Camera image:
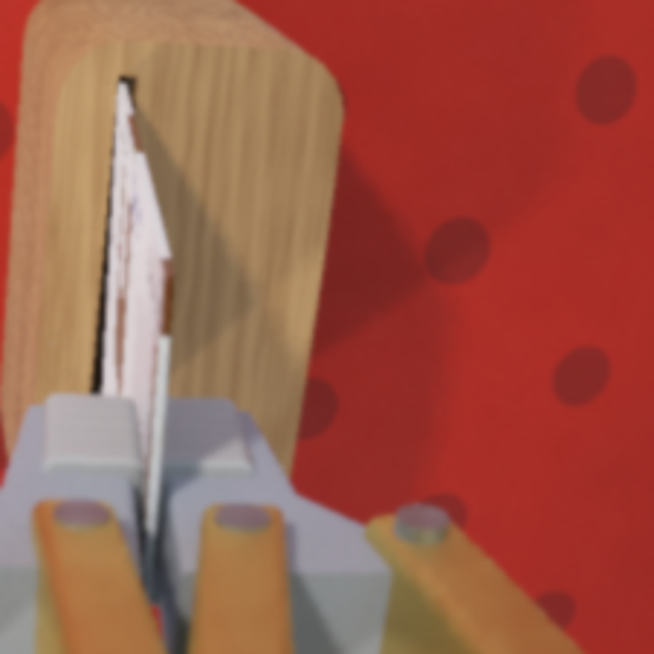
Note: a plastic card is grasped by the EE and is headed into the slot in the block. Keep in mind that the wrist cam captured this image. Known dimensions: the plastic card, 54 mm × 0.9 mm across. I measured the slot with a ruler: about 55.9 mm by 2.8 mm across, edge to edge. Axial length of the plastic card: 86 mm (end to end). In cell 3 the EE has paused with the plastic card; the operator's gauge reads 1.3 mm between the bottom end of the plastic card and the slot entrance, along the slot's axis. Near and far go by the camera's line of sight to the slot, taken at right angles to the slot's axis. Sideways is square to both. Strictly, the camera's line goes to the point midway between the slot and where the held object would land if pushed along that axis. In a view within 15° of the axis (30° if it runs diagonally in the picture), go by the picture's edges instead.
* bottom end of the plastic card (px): [112, 265]
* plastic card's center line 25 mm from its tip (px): [120, 325]
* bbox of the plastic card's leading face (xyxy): [101, 92, 124, 426]
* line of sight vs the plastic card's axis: 18°
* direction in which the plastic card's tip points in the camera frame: [0.01, -0.28, 0.96]
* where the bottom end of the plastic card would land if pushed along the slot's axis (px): [111, 262]
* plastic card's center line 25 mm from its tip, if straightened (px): [141, 333]
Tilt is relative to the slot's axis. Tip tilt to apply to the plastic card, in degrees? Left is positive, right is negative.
+5°
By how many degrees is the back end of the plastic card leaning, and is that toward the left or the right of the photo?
5°, toward the left.
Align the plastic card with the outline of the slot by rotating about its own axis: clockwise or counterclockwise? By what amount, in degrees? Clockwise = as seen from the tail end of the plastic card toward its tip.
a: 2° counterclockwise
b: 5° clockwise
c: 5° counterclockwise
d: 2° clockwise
d
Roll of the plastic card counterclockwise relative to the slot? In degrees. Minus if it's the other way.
2
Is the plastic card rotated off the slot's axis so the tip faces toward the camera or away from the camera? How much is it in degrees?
5° away
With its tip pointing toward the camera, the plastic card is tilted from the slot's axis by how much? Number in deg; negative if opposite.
-5
